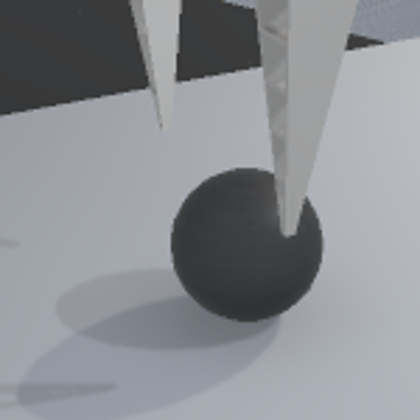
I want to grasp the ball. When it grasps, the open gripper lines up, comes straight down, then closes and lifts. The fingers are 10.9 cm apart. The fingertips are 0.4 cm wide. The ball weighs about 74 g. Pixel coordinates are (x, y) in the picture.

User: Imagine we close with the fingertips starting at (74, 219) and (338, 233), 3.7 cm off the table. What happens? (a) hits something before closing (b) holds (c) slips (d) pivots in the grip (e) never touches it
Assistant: b
